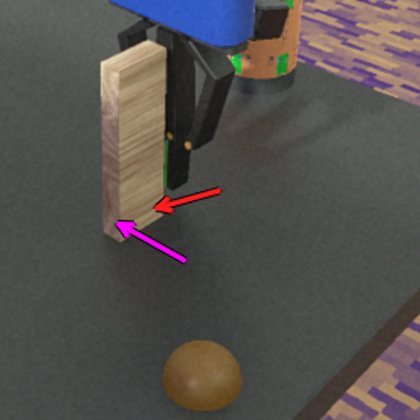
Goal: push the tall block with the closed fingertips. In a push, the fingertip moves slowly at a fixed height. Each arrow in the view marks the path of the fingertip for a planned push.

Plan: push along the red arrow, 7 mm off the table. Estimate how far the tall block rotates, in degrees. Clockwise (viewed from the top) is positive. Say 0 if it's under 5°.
0
